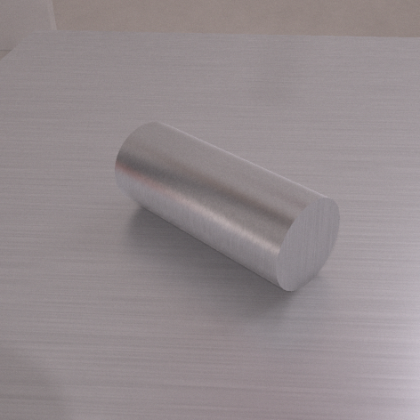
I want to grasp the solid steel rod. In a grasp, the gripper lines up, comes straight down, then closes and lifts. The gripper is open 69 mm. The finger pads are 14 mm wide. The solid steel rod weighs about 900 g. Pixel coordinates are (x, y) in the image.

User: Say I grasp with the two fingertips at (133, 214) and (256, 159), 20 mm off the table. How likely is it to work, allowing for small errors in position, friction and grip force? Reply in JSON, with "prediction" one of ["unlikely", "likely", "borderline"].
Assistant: {"prediction": "borderline"}
